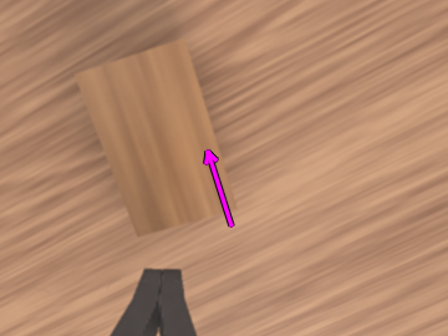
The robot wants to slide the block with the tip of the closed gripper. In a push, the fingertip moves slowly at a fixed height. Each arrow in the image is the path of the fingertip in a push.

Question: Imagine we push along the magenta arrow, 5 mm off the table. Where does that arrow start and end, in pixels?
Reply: From [231, 225] to [208, 152]

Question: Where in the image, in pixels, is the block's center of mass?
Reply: [162, 134]

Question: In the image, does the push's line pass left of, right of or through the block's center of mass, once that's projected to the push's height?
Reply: Right of it

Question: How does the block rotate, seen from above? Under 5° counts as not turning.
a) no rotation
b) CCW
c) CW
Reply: b
